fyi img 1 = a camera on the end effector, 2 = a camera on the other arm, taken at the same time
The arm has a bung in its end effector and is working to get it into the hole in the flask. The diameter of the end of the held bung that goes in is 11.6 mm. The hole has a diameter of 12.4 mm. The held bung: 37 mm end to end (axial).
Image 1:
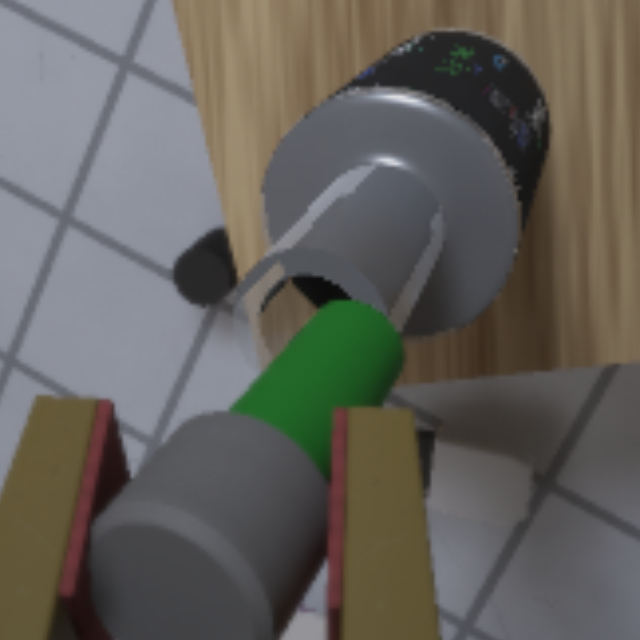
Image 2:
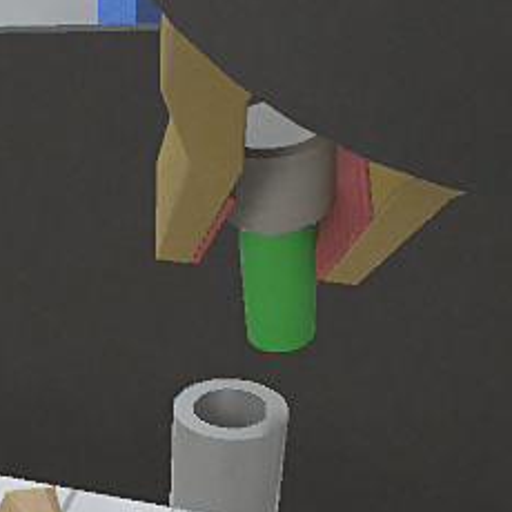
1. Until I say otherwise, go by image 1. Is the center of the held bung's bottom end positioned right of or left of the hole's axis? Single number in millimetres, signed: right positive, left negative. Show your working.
Tip at [355, 346], hole at [310, 326]
Gap along the axis ≈ 11.9 mm
Pushed straight in, it lands at [381, 303]
Its miss has a component of 71.3 px right
Scale that way ≈ 8.56 px/mm
Offset = 71.3 / 8.56 = 8.3 mm
Final answer: 8.3
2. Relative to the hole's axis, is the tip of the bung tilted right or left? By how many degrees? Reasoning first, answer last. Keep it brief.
Tip at [355, 346]
30 mm back along its center line: [215, 540]
If it were straight, that would be at [262, 505]
The difference has a component of 51.1 px left
At about 12.29 px/mm, that's 51.1 / 12.29 = 4.2 mm
Its back end leans asin(4.2 / 30) = 8° that way, so its tip points right
Final answer: Right, 8°
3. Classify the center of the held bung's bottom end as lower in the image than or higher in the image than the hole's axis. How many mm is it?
Higher, 3.7 mm
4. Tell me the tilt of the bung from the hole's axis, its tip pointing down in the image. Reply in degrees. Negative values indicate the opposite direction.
-8
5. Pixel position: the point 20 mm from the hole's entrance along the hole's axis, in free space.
[253, 406]
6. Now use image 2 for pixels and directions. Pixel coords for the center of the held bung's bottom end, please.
[280, 332]
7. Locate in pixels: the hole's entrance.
[230, 408]
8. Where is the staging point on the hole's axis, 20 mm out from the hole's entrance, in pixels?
[237, 302]
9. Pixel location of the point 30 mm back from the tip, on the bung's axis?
[277, 169]
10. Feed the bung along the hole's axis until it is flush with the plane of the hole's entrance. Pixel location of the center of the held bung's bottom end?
[274, 392]
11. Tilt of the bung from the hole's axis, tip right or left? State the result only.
Right
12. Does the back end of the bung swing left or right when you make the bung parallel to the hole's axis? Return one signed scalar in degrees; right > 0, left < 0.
6
